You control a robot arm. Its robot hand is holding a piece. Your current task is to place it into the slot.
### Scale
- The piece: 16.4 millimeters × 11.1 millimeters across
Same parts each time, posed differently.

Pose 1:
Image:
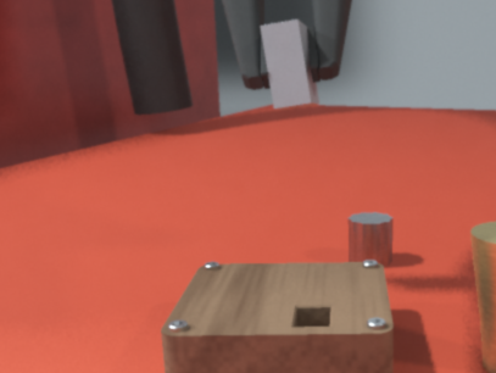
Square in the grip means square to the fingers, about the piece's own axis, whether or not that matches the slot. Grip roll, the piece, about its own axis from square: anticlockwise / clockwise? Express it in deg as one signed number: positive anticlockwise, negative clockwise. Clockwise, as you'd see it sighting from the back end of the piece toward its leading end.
-6

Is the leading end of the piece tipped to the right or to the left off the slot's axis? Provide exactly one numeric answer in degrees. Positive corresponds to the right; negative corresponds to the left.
8

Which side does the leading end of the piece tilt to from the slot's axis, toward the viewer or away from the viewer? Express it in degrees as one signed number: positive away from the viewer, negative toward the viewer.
-9

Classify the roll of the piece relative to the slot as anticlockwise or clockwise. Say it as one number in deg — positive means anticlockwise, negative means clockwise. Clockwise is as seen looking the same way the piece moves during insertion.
-6

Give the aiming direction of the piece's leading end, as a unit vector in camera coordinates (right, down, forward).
[0.15, 0.98, 0.13]

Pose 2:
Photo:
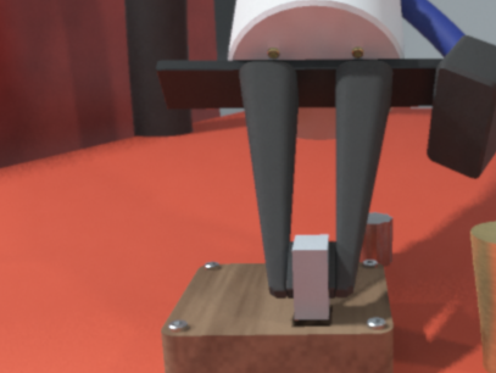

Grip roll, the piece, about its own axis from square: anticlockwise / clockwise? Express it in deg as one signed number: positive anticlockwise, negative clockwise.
0

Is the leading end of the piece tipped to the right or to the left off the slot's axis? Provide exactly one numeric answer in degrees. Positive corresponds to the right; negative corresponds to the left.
0

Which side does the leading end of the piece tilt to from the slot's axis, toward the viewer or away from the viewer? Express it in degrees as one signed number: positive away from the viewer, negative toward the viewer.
0

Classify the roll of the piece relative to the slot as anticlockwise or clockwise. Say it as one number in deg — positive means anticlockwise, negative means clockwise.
0

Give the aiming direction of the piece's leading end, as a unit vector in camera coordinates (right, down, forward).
[0.01, 0.96, 0.27]

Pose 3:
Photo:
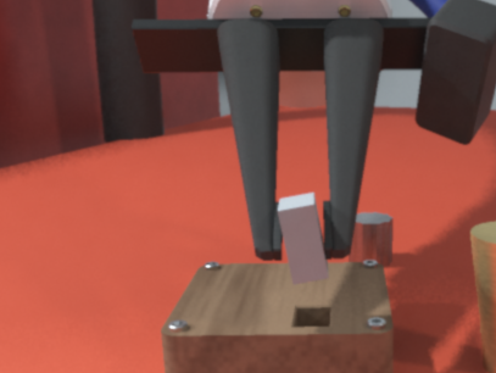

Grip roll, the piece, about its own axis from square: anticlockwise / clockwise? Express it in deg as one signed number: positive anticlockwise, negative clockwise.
0

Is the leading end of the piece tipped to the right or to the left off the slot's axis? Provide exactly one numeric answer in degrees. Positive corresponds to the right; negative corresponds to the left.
10

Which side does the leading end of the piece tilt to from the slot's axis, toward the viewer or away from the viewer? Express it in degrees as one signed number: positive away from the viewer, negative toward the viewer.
-1

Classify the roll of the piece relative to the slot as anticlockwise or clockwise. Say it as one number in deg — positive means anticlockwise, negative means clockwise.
3

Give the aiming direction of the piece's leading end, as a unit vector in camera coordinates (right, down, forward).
[0.17, 0.95, 0.26]
